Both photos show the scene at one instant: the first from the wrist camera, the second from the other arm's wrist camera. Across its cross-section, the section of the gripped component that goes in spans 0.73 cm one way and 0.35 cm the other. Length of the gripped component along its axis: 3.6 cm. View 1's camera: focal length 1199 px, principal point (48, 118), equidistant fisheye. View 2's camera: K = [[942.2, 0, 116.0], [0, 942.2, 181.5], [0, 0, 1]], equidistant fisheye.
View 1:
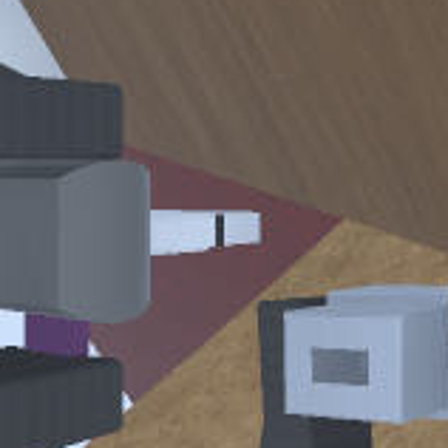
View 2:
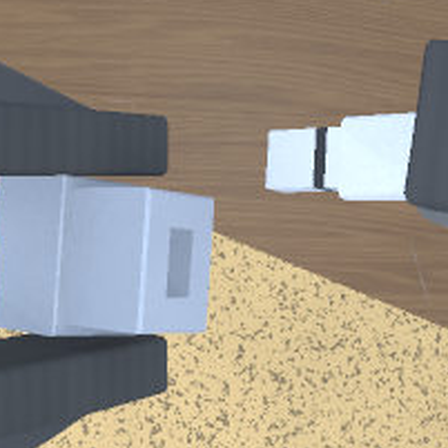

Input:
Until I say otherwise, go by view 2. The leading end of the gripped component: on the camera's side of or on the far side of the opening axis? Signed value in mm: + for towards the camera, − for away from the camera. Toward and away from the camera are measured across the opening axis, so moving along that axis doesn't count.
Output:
-17.3
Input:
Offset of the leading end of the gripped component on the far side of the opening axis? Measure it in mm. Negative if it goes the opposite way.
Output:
17.3
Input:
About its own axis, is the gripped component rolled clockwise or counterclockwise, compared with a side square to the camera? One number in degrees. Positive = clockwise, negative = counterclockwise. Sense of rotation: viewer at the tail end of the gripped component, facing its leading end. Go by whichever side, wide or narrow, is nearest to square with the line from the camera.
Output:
11
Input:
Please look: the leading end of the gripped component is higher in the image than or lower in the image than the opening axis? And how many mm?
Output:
Higher, 12.3 mm
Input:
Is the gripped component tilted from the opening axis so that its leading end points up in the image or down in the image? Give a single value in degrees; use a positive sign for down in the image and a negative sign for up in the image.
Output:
1
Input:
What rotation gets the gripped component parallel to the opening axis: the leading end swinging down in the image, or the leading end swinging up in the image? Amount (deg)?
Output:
Up, 1 degree
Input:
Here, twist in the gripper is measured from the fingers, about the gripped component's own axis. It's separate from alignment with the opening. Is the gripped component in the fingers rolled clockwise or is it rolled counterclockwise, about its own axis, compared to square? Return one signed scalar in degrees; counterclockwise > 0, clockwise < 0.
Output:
0
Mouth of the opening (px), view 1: (339, 366)
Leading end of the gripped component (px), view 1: (237, 226)
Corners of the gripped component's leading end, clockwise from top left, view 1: (213, 210), (261, 212), (261, 241), (213, 239)
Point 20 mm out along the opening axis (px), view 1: (233, 390)
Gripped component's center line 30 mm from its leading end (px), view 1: (55, 237)
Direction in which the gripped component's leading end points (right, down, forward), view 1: [0.73, 0.03, 0.68]
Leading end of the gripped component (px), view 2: (274, 162)
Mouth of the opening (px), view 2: (179, 263)
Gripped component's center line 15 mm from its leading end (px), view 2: (379, 157)
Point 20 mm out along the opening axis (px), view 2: (333, 272)
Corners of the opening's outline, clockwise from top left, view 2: (170, 227), (193, 230), (188, 298), (166, 297)
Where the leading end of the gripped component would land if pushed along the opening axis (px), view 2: (266, 162)
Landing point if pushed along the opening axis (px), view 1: (243, 225)
